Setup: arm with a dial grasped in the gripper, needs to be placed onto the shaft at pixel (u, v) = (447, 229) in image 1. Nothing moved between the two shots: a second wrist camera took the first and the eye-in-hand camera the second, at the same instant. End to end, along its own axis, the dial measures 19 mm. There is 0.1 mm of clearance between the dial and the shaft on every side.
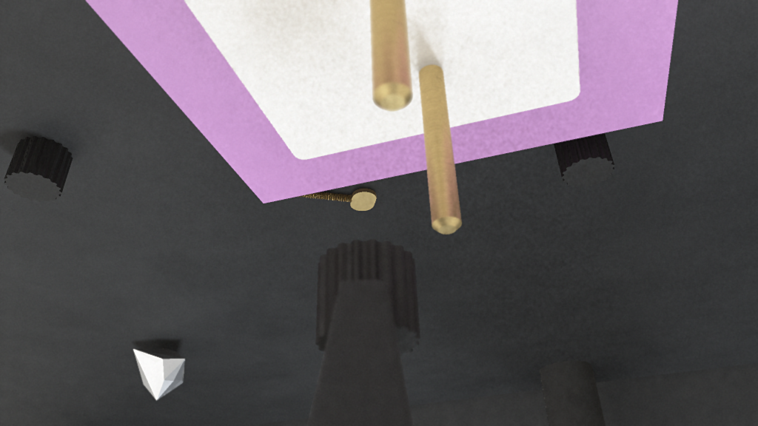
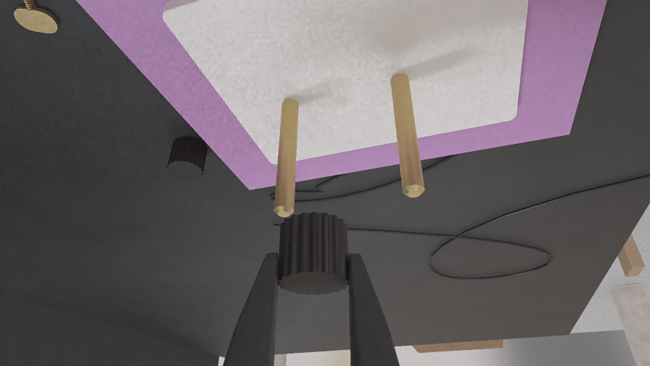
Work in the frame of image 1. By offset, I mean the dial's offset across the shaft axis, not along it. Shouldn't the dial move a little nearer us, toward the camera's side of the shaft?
No
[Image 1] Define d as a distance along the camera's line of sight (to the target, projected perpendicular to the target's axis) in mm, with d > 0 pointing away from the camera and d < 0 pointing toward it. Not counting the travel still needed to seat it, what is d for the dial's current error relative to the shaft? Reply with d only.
-14.2
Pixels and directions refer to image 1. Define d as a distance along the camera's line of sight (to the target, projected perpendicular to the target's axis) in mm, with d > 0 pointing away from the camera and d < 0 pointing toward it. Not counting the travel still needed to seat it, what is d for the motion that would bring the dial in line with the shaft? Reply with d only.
14.2
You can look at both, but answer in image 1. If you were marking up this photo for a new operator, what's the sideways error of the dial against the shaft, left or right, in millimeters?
Left, 20.2 mm
